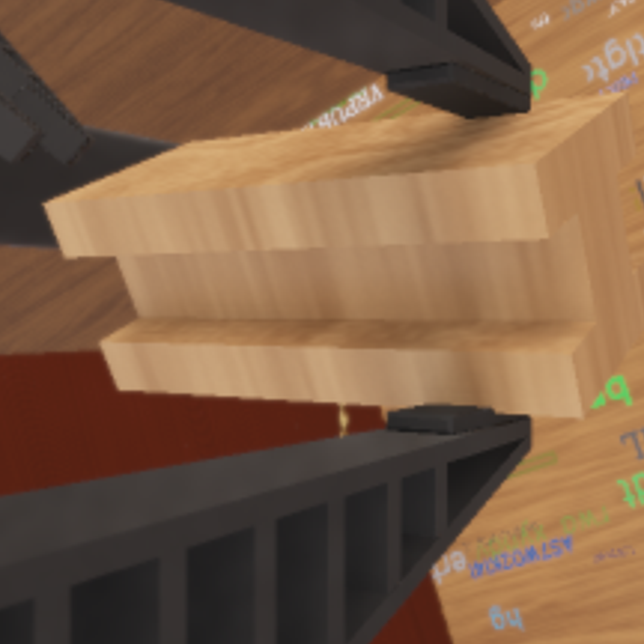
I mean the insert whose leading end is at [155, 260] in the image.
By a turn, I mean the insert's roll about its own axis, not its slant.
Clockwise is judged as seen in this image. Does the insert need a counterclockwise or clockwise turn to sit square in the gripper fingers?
clockwise
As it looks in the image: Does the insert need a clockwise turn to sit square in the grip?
yes
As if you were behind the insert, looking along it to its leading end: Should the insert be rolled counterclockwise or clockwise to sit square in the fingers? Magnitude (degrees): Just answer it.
25° clockwise
